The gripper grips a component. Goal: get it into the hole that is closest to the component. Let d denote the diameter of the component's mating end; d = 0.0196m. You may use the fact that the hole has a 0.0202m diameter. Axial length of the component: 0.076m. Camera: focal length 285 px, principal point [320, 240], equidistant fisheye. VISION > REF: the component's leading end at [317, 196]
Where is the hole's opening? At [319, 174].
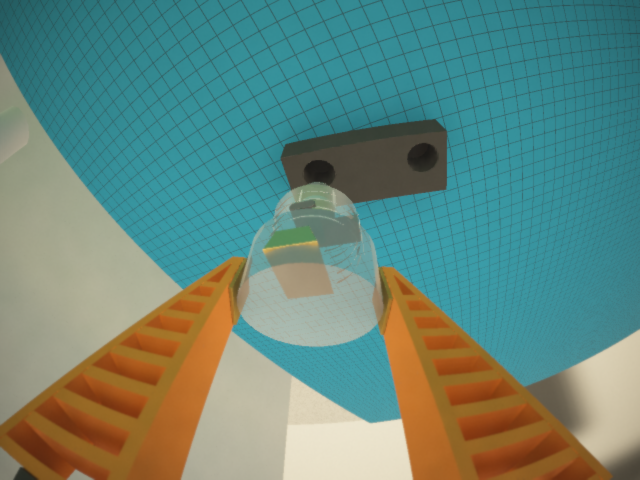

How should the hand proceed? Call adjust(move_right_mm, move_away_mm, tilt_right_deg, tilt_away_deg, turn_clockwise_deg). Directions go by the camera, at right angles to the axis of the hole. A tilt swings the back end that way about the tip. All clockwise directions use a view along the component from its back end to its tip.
adjust(0.0, 0.2, 0, 0, 0)
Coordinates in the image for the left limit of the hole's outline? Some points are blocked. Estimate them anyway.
[303, 173]
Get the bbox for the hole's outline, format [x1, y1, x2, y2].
[303, 160, 335, 188]
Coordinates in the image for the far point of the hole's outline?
[318, 188]
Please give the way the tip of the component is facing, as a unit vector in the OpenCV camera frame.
[0.03, -0.66, 0.75]
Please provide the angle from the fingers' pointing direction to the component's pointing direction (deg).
19
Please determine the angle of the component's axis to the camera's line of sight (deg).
33
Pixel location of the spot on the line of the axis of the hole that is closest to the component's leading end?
[317, 196]
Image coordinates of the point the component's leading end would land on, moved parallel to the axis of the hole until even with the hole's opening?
[319, 174]
